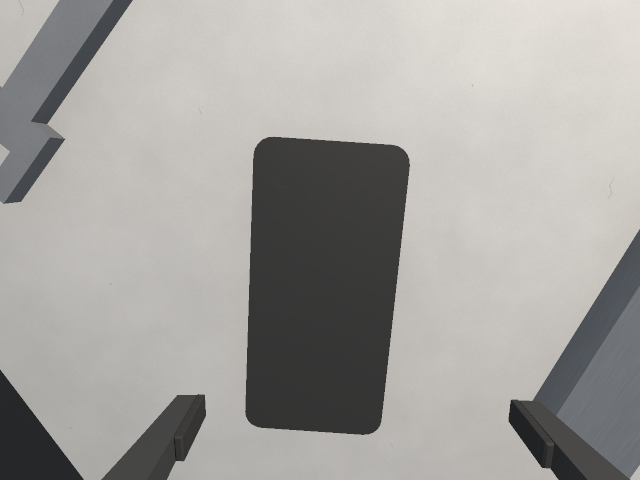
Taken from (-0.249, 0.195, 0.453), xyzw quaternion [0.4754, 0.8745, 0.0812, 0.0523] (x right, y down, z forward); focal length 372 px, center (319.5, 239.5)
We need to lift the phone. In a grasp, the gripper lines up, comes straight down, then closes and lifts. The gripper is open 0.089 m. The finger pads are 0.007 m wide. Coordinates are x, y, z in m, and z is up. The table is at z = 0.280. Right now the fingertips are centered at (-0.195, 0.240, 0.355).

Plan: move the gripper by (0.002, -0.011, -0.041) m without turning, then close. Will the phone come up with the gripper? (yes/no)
no

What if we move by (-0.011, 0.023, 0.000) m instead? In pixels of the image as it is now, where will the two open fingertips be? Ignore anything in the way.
(289, 415) and (592, 420)

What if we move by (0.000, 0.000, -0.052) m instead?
(244, 329) and (451, 332)

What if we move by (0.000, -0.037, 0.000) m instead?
(94, 340) and (405, 345)

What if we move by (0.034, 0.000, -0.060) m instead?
(210, 378) and (401, 382)

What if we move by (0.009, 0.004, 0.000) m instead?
(204, 432) and (501, 438)

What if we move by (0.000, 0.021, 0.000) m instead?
(266, 438) and (564, 444)

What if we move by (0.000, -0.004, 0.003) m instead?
(190, 403) and (501, 408)
